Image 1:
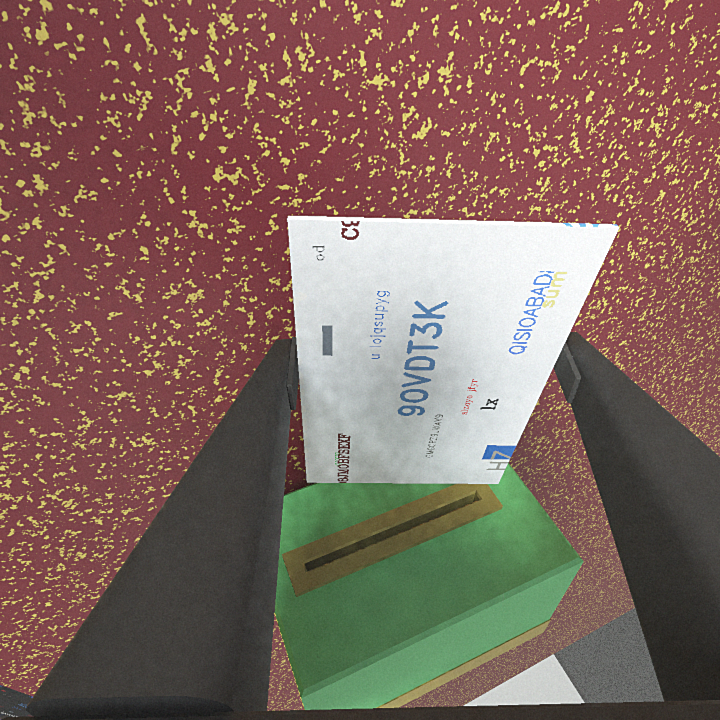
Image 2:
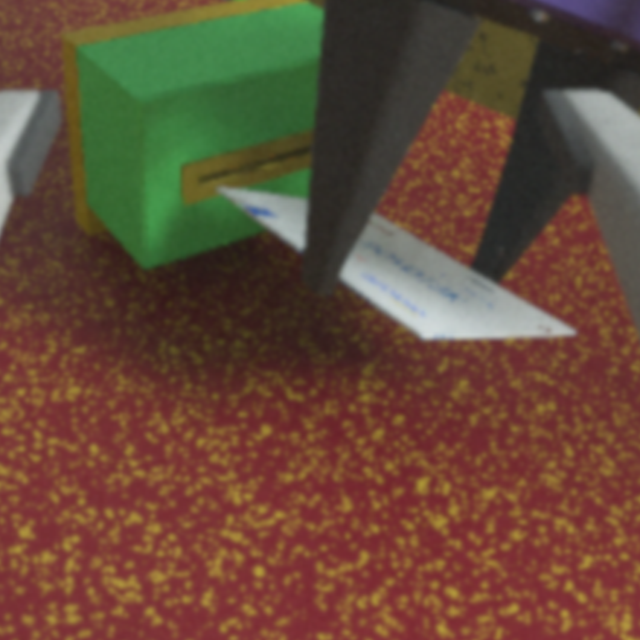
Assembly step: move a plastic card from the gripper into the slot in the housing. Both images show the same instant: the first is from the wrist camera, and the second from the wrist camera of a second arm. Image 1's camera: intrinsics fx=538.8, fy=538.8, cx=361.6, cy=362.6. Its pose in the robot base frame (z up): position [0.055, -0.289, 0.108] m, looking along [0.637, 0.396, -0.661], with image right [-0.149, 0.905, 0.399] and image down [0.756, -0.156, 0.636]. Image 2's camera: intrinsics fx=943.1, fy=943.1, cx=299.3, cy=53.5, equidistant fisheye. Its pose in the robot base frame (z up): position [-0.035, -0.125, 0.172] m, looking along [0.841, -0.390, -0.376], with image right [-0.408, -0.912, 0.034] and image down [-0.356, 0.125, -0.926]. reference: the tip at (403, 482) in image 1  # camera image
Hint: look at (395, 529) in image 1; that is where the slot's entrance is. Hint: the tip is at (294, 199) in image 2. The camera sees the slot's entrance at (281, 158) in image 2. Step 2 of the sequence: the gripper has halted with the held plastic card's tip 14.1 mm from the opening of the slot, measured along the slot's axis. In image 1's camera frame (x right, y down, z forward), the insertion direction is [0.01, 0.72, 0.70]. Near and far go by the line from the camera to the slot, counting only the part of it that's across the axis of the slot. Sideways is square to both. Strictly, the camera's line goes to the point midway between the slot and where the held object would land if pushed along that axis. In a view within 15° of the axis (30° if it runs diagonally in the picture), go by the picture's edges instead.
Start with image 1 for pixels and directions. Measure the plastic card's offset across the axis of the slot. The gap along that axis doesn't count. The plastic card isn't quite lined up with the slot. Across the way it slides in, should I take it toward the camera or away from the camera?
toward
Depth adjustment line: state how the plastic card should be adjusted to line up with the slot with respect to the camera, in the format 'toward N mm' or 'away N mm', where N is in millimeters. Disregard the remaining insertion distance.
toward 6.9 mm
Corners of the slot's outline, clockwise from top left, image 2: (199, 178), (355, 133), (355, 140), (199, 186)
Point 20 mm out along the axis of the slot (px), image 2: (320, 187)
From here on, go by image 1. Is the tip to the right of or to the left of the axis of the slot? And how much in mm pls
Right, 1.2 mm
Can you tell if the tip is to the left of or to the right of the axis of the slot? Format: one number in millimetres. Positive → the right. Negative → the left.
+1.2
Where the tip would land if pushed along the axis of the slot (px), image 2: (268, 178)
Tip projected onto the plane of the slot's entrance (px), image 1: (401, 508)
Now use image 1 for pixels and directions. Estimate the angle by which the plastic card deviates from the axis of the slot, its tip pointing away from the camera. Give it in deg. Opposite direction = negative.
+4
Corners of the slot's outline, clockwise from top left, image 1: (304, 562), (475, 492), (479, 498), (307, 570)
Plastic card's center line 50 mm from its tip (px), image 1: (426, 366)
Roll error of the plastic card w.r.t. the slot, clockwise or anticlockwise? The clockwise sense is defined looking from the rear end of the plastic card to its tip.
Clockwise
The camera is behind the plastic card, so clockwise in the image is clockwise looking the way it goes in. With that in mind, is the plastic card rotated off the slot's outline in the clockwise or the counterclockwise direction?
It's rotated off in the clockwise direction.
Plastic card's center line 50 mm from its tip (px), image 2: (405, 271)
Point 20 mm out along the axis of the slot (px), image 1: (398, 491)
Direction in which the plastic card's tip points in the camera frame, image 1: [-0.04, 0.66, 0.75]
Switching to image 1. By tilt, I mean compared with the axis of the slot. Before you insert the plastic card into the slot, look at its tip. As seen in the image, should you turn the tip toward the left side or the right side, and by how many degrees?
The right side, 4 degrees
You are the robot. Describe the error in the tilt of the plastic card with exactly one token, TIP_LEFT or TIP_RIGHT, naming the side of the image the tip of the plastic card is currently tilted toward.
TIP_LEFT
